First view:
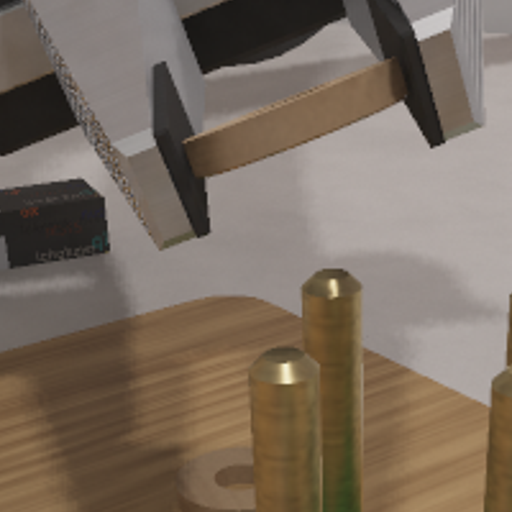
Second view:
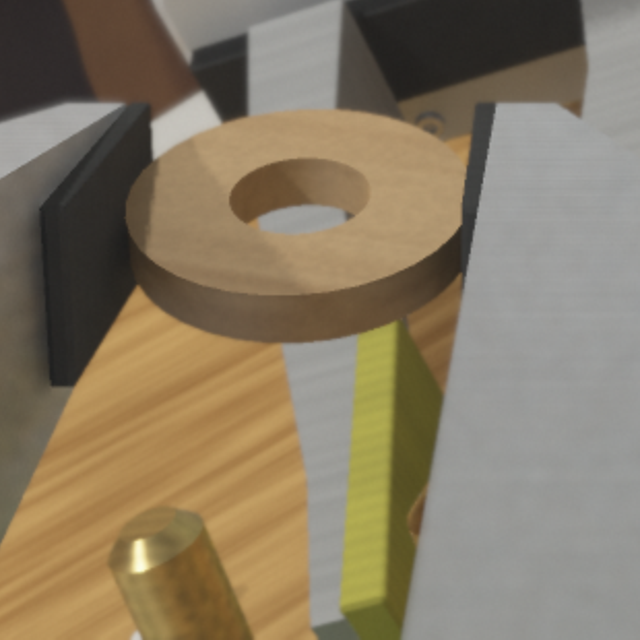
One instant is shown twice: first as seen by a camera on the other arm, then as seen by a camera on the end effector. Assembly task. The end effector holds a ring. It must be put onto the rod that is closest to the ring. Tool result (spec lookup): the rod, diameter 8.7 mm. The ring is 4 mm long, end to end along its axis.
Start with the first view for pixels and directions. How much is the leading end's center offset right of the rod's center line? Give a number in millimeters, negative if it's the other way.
3

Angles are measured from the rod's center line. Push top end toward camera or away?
toward

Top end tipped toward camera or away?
away

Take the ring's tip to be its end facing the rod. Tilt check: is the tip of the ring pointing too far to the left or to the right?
right

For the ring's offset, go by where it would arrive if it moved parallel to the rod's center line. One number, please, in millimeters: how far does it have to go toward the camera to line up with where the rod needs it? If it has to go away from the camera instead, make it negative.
+3 mm

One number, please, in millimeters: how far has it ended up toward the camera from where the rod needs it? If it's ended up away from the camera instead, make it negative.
-3 mm
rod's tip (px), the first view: (283, 354)
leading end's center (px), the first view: (301, 137)
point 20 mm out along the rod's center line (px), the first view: (277, 187)
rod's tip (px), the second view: (451, 485)
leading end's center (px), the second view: (303, 243)
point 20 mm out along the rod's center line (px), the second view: (366, 266)
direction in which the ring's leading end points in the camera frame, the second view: [0.00, 0.88, 0.47]
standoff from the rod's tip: 25 mm
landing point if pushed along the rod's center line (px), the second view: (412, 517)
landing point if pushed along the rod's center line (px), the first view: (306, 343)

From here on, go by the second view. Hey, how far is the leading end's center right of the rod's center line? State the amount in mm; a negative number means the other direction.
-4

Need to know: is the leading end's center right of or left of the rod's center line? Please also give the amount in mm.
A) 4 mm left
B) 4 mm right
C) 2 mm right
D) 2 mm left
A
